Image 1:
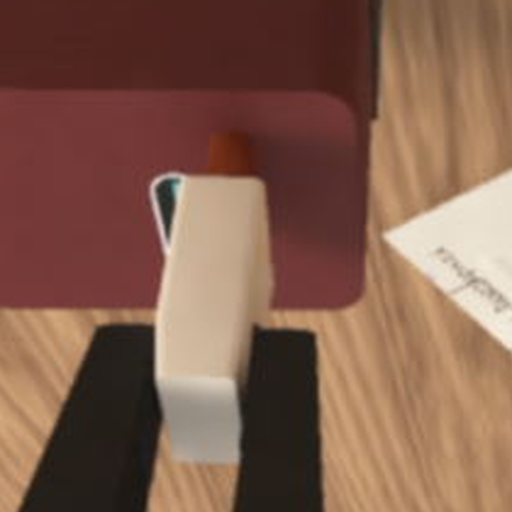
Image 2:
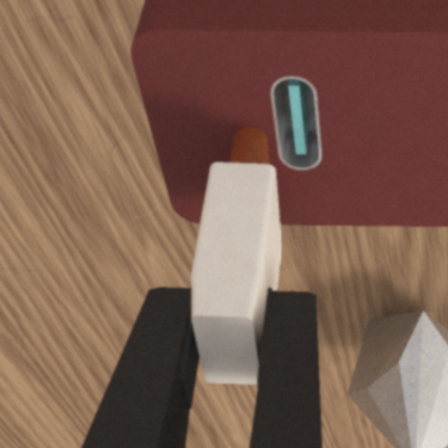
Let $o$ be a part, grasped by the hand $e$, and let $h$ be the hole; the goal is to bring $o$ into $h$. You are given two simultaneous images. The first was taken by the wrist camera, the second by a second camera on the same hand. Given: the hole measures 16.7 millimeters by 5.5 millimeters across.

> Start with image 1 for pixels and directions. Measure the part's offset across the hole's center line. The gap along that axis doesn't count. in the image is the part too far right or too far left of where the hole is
too far right
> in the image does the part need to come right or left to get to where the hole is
left
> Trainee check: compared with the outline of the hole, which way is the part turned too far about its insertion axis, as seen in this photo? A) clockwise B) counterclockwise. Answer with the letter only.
A
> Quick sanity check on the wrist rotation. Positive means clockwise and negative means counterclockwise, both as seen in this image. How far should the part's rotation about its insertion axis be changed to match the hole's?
-2°
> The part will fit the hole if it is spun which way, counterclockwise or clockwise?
counterclockwise
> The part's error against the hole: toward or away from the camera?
Toward
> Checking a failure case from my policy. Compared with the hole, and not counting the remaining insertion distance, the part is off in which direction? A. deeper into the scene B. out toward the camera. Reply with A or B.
B
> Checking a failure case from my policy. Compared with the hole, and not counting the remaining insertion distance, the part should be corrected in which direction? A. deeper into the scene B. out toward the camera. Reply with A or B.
A
